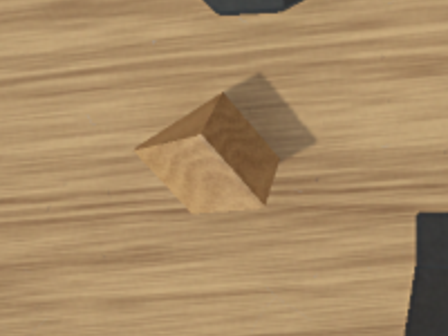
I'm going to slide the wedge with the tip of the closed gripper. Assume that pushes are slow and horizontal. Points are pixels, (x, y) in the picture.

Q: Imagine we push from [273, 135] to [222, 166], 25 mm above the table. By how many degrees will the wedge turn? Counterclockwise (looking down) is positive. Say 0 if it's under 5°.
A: 0
